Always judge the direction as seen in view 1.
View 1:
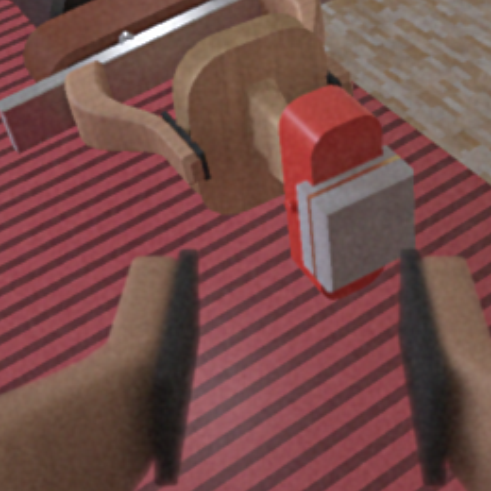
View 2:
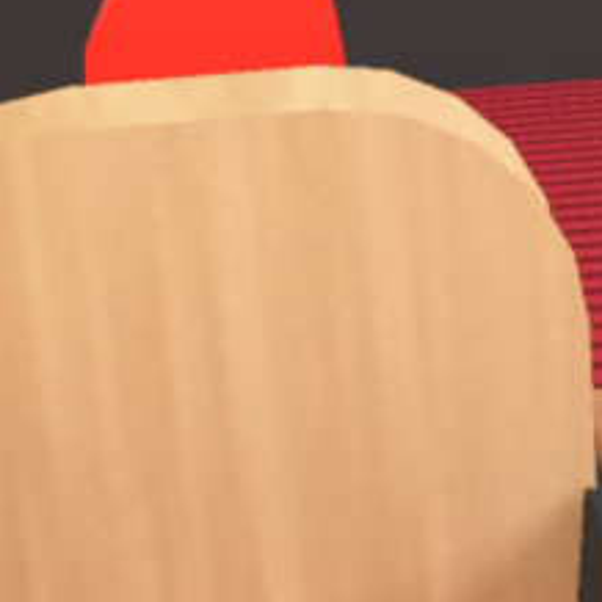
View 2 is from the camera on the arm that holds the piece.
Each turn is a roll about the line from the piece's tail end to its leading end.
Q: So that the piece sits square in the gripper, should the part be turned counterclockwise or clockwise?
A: Counterclockwise
